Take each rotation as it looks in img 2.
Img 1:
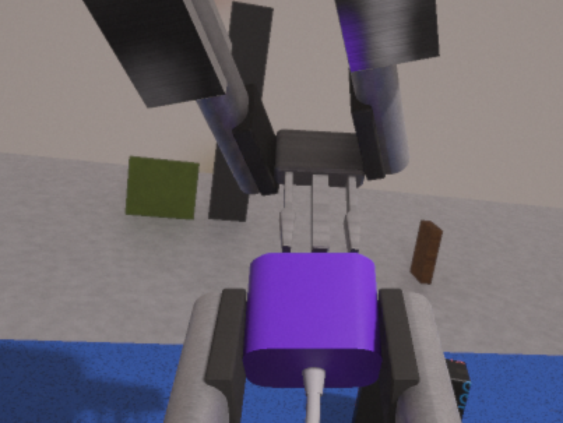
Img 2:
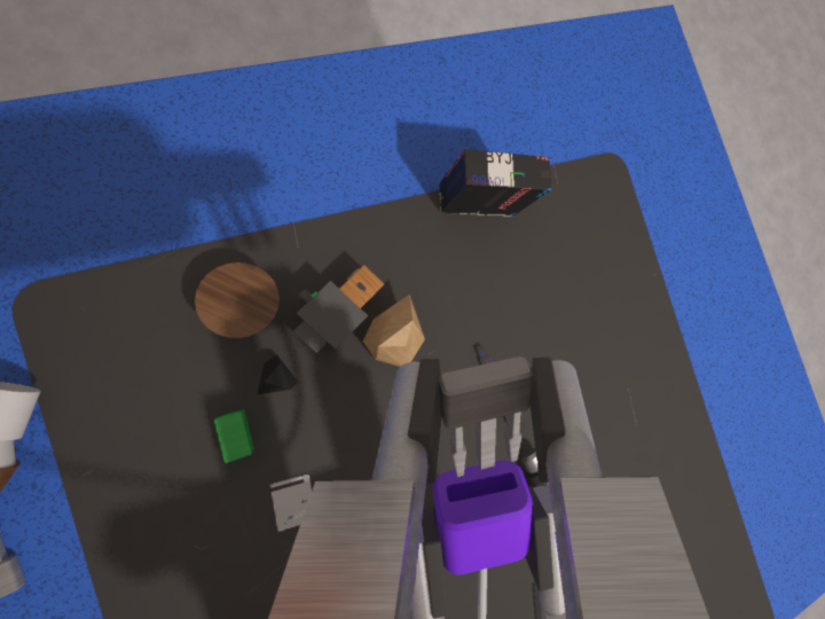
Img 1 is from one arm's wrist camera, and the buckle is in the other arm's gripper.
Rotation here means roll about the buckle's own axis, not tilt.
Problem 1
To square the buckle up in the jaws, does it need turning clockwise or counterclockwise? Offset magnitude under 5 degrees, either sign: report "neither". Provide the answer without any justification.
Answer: Clockwise

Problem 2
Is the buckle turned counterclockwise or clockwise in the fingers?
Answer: Counterclockwise

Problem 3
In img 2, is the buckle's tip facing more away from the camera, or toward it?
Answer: Away
